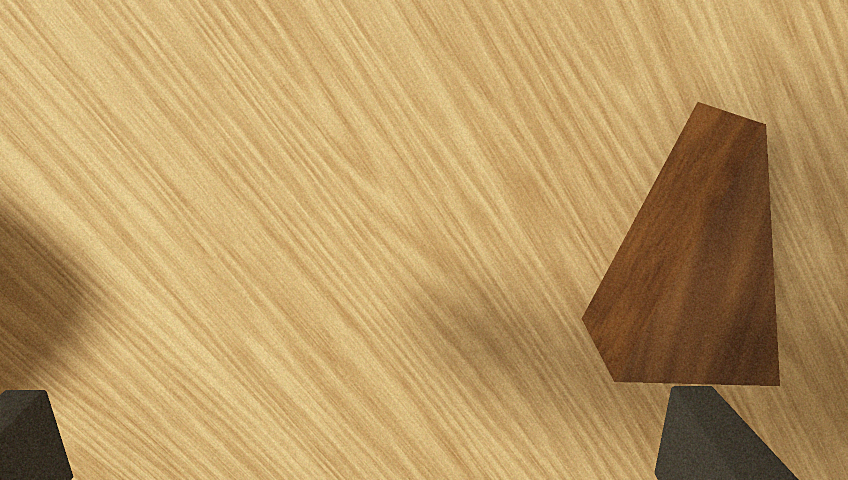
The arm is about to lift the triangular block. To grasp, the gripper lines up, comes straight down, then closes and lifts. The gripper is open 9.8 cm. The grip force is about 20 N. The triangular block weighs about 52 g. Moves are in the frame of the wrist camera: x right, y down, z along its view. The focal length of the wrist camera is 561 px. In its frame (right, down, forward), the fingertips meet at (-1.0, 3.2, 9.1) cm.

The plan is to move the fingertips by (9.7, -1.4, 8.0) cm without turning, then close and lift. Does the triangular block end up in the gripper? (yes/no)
yes
